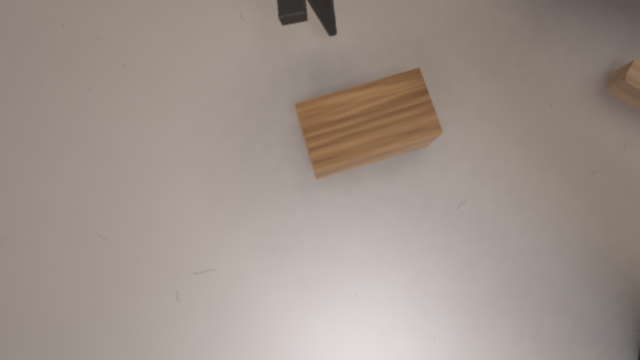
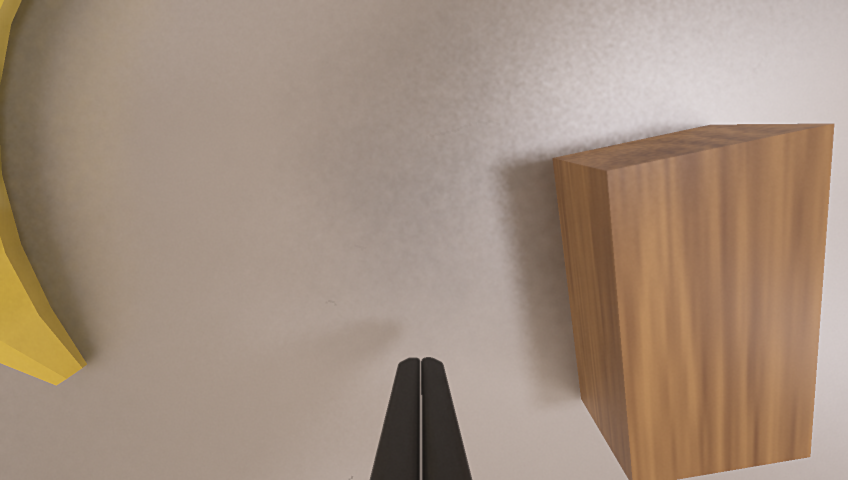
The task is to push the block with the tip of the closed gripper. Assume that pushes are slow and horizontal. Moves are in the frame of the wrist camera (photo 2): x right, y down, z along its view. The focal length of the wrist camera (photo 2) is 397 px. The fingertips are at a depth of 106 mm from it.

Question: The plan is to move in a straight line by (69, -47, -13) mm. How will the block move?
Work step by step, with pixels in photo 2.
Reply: The push goes from (420, 364) to (710, 182).
In photo 2, it goes mostly right.
The center of mass is at (673, 298). Projected to the push's height, it's at (688, 308).
The push's line passes above the center of mass.
Pushing right, above the center of mass, turns it clockwise.
Answer: It slides, and turns clockwise by about 40° (seen from above).
